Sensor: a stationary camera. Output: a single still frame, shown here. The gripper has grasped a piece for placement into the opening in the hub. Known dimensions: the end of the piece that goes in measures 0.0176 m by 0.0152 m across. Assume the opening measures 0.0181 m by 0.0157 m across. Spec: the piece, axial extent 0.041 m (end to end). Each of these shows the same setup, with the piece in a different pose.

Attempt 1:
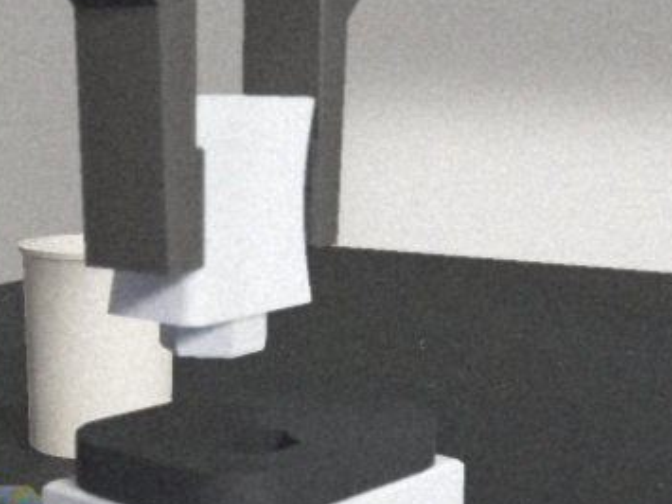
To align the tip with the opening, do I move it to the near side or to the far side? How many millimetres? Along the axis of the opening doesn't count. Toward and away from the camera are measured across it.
0.0 mm
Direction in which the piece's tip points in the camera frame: [-0.02, 0.99, 0.15]

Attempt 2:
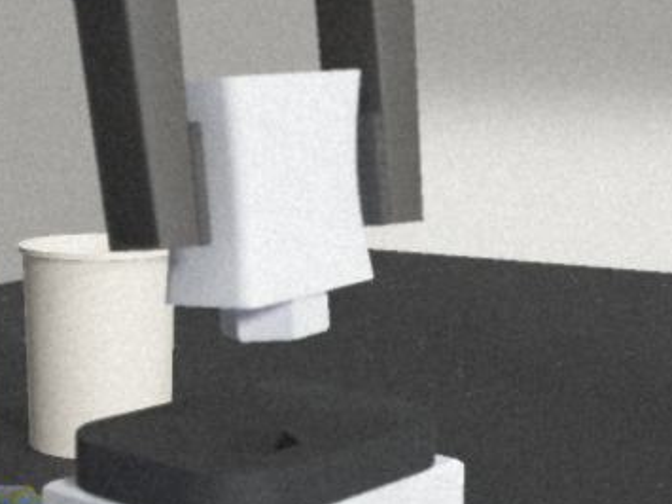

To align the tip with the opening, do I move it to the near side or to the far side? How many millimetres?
Far side, 4.6 mm
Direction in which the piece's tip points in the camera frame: [0.07, 0.99, 0.14]

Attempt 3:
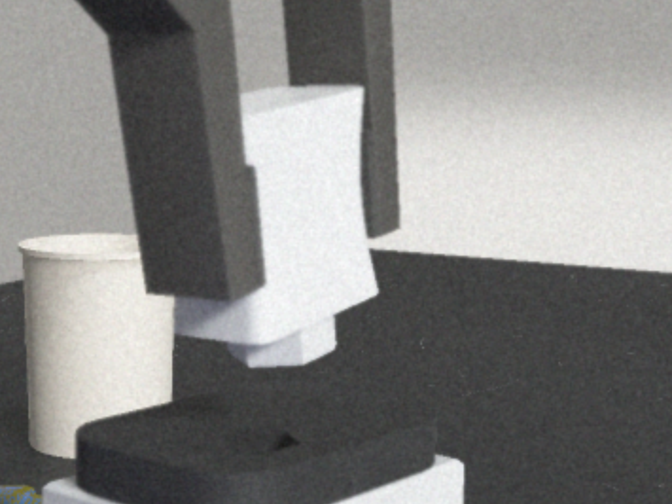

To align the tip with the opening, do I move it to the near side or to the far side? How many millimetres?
Far side, 3.8 mm
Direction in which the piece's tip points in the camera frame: [0.08, 0.97, 0.25]

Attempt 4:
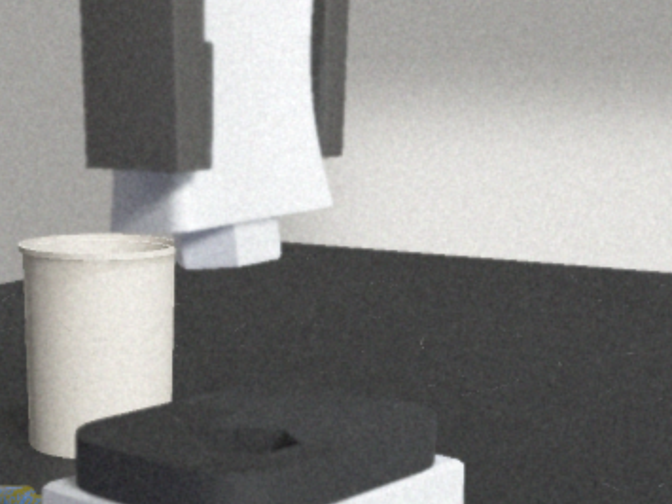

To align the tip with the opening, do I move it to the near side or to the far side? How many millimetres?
Far side, 6.5 mm
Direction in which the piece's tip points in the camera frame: [0.10, 0.99, 0.14]

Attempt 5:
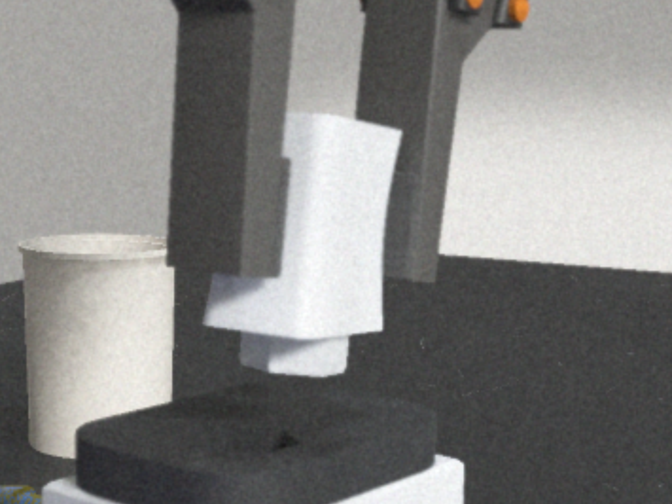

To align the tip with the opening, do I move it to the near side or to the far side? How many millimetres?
Far side, 0.9 mm
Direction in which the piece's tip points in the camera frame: [-0.09, 0.99, 0.06]
